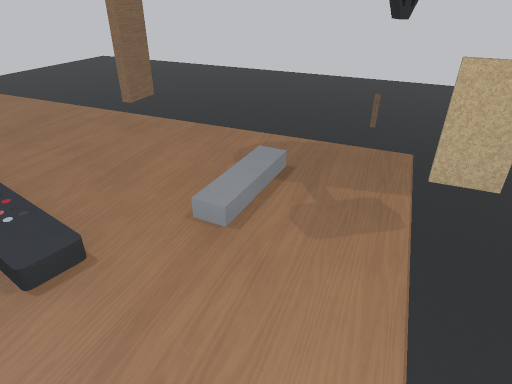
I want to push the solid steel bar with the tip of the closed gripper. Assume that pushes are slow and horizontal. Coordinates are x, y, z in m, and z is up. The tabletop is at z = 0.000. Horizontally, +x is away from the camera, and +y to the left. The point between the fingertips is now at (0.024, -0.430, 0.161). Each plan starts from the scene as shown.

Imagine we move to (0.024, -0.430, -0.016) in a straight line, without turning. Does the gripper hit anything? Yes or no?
Yes

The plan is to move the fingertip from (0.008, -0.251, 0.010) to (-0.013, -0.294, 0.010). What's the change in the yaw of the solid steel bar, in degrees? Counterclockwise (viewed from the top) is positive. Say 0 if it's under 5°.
-25

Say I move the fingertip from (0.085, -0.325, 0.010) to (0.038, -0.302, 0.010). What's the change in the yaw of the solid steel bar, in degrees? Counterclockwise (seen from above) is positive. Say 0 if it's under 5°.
0

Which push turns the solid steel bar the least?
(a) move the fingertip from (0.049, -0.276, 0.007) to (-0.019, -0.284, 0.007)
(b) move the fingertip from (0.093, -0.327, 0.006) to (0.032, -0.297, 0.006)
(b)
